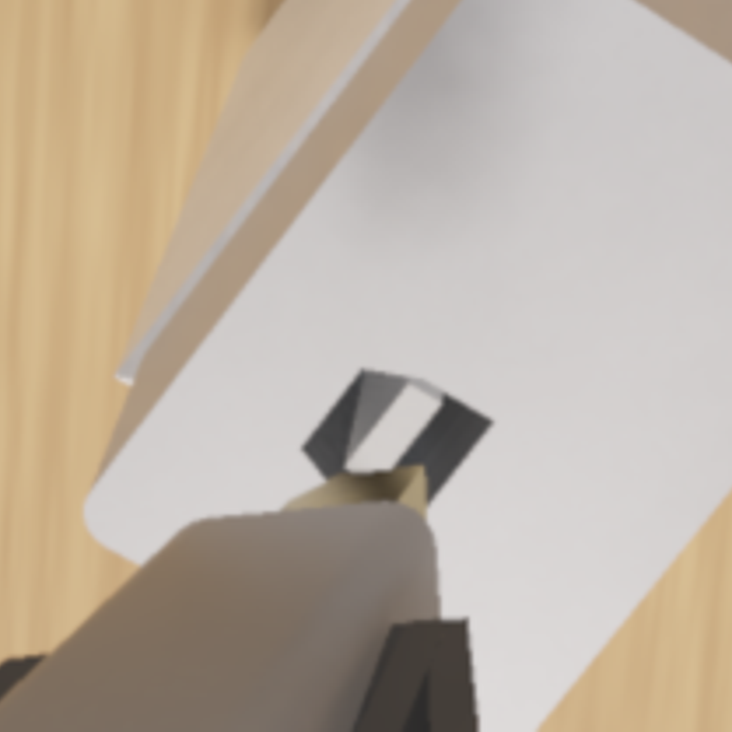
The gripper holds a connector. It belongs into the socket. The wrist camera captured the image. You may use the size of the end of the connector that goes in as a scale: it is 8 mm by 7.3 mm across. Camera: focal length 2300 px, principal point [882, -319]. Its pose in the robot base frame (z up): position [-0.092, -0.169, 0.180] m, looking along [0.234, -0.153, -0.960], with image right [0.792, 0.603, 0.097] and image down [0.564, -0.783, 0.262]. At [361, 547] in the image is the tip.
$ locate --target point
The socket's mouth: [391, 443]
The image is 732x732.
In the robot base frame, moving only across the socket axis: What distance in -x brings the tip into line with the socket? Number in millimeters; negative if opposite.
0
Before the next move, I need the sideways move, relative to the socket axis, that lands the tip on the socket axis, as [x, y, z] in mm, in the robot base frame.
[0.1, 1.1, 0.0]
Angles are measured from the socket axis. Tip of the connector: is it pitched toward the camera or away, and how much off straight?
Away, 19°
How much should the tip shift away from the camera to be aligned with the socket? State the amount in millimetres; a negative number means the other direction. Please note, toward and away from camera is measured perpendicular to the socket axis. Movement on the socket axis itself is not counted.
-1
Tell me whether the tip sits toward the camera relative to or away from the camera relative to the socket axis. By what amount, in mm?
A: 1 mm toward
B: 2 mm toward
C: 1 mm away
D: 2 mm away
C
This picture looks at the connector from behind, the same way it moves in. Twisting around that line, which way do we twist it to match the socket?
Clockwise.
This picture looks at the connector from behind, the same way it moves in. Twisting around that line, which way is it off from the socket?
Counterclockwise.
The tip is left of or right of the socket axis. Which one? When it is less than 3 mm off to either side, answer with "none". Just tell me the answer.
none
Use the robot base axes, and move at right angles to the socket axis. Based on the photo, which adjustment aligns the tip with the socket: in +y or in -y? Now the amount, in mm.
1 mm +y
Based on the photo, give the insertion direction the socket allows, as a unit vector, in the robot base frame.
[0.00, 0.00, -1.00]
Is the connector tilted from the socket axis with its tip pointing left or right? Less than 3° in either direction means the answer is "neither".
Right
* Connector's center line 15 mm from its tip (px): [290, 642]
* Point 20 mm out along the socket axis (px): [346, 685]
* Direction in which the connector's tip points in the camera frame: [-0.01, 0.08, 1.00]
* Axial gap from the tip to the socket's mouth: 8 mm
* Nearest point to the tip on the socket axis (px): [374, 532]
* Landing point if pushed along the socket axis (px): [378, 457]
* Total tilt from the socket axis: 21°
